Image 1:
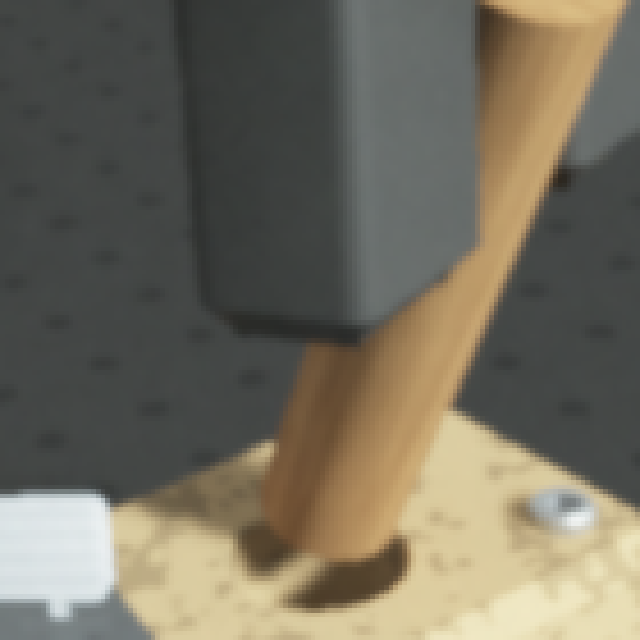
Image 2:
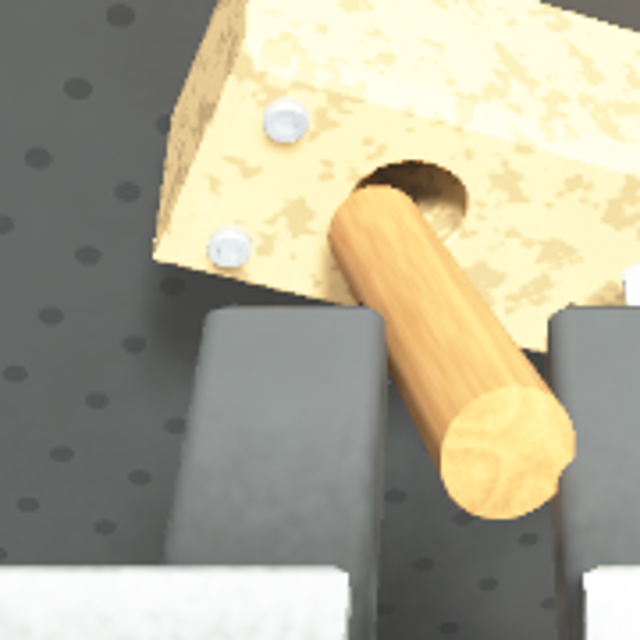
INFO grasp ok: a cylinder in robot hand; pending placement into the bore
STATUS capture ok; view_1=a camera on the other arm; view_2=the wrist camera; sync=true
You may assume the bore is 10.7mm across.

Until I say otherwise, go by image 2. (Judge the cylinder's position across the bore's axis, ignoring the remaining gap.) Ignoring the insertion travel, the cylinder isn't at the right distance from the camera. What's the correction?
Bring it closer to the camera.

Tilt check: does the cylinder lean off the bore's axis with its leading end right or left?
left

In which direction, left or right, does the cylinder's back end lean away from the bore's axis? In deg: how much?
11 deg right
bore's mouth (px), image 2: (408, 209)
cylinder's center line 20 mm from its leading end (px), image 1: (417, 275)
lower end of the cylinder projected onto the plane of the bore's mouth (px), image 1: (329, 530)
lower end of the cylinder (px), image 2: (375, 232)

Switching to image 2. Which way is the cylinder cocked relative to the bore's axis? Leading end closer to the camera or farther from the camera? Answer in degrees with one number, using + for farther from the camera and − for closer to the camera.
22

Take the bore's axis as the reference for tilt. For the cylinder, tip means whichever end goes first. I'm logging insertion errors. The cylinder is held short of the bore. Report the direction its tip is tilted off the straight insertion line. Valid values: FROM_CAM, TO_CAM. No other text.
FROM_CAM

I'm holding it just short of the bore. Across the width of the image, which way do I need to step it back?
To the right.
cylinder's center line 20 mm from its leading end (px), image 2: (428, 320)
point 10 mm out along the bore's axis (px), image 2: (415, 290)
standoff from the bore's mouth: 1.9 mm
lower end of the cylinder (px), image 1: (328, 503)
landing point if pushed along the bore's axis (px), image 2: (374, 218)
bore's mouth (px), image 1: (317, 557)
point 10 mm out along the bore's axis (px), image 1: (313, 411)
